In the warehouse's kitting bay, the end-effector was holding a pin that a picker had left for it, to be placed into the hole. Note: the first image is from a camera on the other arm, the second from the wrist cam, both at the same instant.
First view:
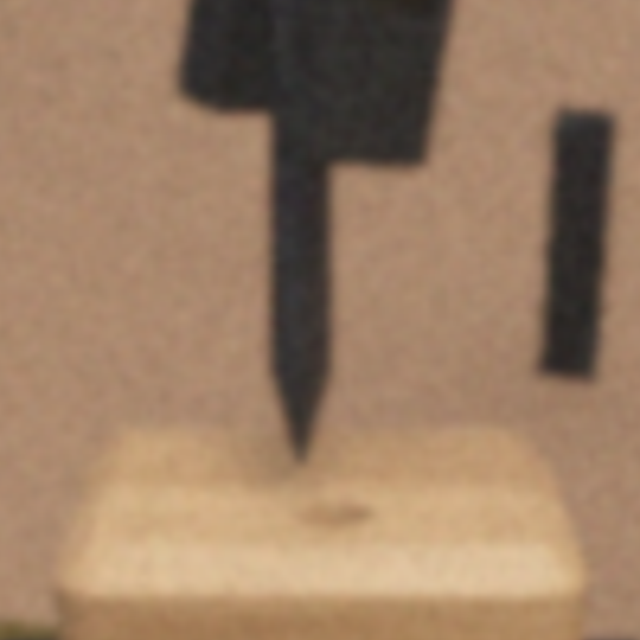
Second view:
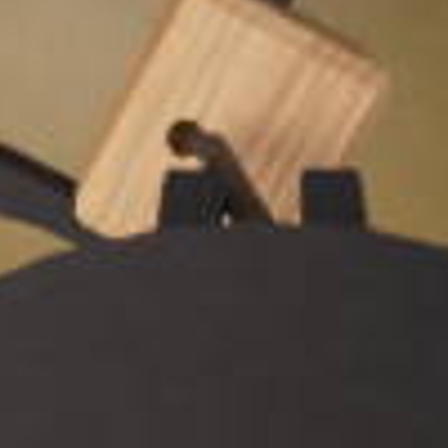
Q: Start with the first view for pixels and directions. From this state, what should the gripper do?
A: Swing the pin's tail end 8° nearer to the camera, pivoting on its leading end. Shift the pin 2 mm to the right and 1 mm nearer to the camera. Then guide it straight in.
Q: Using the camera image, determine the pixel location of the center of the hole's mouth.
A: (334, 514)
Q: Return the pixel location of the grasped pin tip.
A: (301, 465)
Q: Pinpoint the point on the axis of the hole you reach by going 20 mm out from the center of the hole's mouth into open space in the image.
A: (335, 221)
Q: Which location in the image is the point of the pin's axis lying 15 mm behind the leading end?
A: (300, 241)
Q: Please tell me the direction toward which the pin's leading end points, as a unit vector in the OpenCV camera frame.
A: [0.00, 0.98, 0.22]
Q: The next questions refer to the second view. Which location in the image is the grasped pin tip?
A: (201, 132)
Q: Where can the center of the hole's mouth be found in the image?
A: (186, 138)
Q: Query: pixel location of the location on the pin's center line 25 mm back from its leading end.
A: (245, 210)
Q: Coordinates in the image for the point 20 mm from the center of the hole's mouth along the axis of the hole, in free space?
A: (194, 187)
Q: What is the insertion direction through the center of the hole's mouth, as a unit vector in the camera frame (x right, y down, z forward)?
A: [-0.10, -0.23, 0.97]
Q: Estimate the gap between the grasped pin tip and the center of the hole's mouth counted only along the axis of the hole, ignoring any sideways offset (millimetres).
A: 3 mm
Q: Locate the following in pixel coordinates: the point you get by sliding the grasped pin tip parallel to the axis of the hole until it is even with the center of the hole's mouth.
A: (200, 125)
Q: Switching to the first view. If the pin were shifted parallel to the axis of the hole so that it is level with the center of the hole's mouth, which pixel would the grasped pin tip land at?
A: (301, 510)
